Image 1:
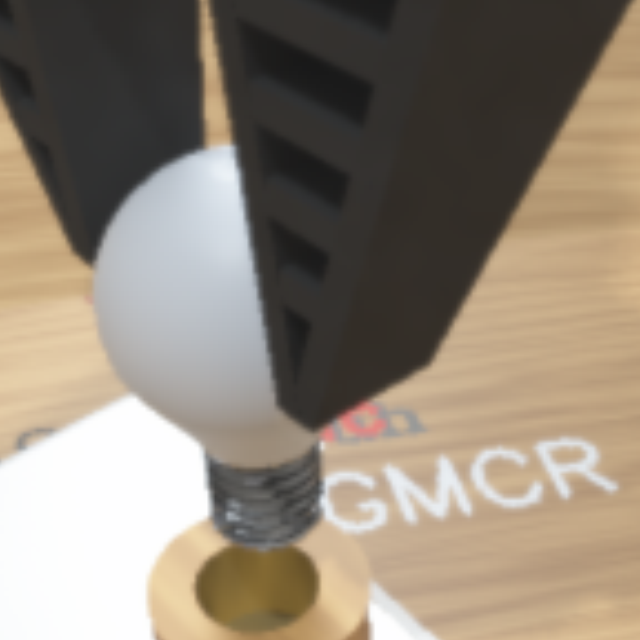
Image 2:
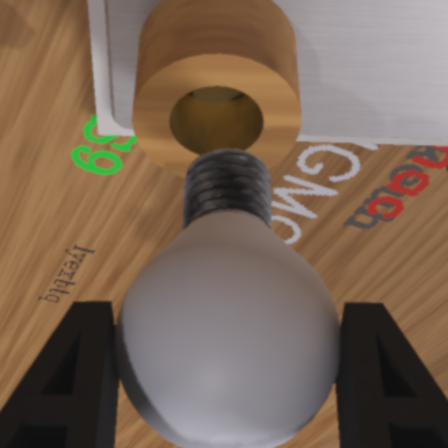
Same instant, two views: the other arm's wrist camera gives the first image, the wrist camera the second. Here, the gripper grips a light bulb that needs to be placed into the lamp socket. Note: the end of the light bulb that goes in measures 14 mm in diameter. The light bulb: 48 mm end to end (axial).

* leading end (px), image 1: (267,511)
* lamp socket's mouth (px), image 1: (257,584)
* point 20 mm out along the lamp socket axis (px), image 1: (244,465)
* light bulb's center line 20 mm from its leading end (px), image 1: (254,383)
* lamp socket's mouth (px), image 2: (216,123)
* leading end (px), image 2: (227,177)
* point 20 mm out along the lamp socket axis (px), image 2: (215,213)
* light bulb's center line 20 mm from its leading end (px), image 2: (227,274)
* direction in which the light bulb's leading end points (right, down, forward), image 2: [0.01, -0.78, 0.62]
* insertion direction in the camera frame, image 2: [0.01, -0.78, 0.62]
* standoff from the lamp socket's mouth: 9 mm
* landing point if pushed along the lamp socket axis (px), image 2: (227,139)
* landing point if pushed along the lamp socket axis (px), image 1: (271,561)
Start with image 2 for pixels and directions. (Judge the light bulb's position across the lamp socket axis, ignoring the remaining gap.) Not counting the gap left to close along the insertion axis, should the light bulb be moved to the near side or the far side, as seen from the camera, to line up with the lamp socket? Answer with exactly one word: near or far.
near
